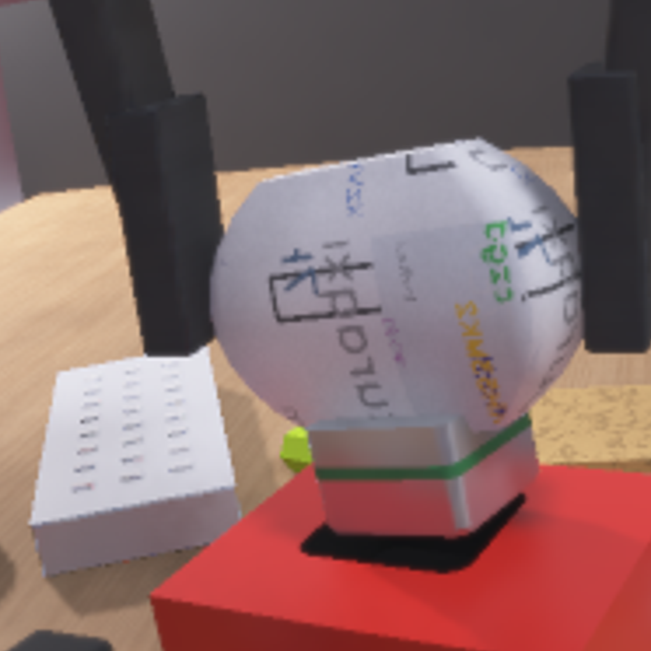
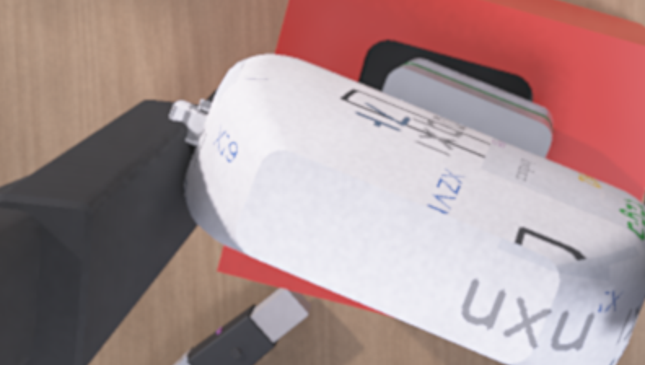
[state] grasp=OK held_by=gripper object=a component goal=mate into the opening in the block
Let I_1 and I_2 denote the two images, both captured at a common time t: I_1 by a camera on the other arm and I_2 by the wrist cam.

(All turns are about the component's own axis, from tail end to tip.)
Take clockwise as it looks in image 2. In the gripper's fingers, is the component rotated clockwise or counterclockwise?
clockwise

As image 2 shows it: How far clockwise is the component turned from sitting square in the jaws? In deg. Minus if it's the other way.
14

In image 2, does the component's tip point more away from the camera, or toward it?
away

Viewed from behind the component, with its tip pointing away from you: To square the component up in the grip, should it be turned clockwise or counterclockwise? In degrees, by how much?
14° counterclockwise
